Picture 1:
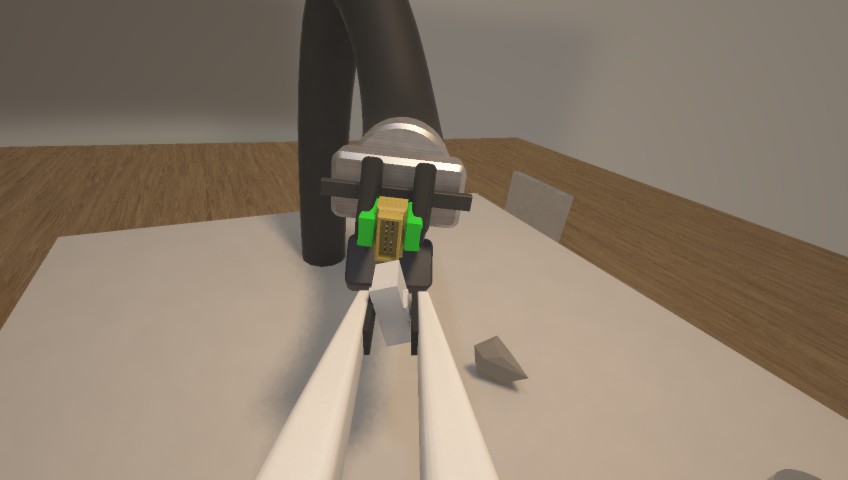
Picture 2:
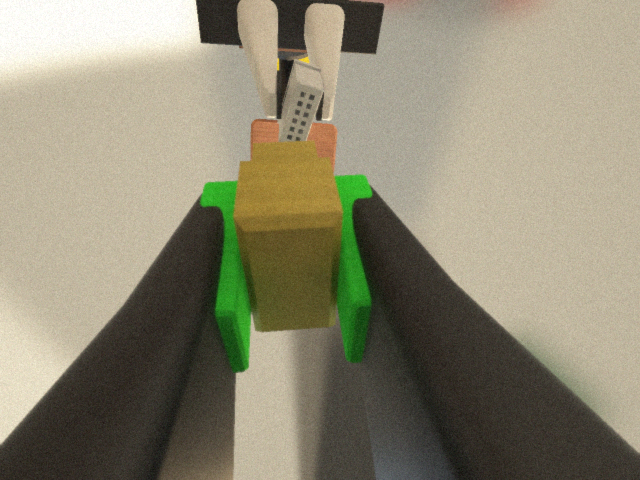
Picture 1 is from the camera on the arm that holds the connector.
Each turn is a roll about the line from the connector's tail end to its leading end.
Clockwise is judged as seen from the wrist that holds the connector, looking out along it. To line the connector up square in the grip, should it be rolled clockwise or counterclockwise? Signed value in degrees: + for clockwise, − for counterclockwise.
14

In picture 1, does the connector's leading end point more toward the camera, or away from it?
Away
